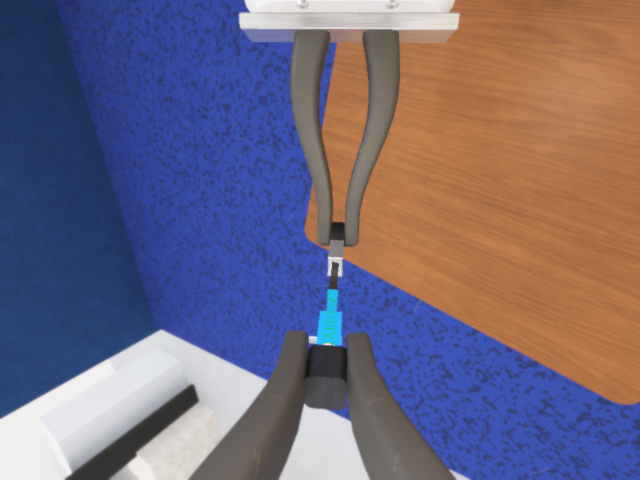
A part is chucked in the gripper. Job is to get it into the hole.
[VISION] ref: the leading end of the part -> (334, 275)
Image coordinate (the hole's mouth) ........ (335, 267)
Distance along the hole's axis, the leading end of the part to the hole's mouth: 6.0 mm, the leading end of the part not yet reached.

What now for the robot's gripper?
It's lined up and straight, so push it straight in.

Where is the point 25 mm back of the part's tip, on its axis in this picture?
(331, 315)

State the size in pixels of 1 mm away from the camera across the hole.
2.0

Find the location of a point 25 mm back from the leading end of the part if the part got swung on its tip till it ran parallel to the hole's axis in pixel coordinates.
(331, 315)

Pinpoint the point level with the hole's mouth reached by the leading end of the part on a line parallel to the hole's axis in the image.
(335, 267)

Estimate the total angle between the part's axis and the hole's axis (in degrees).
0
